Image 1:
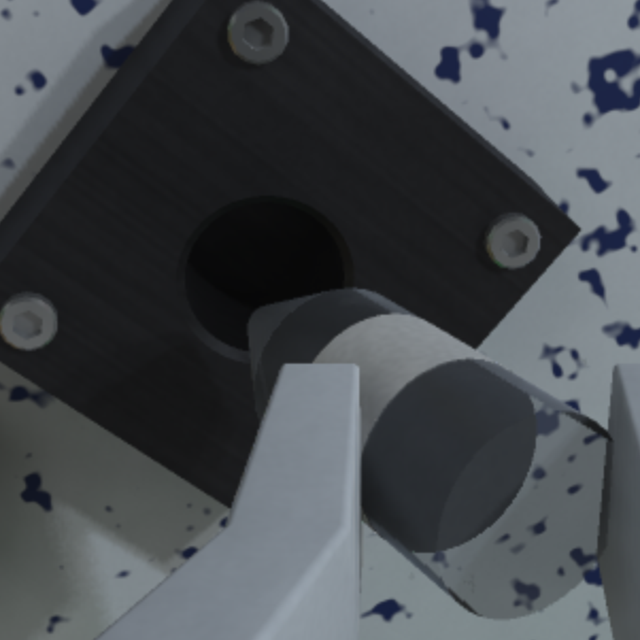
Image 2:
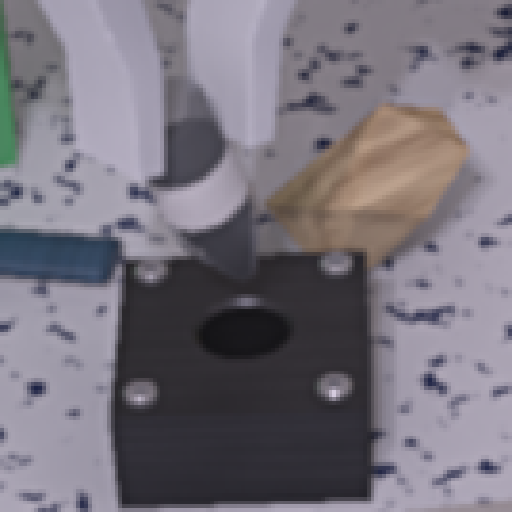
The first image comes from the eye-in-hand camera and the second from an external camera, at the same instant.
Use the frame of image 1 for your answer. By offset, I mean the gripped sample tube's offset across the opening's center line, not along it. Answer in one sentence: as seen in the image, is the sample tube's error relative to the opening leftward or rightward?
Its error is leftward.
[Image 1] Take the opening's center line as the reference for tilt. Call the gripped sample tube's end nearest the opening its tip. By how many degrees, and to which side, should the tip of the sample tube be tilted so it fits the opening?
20° to the right
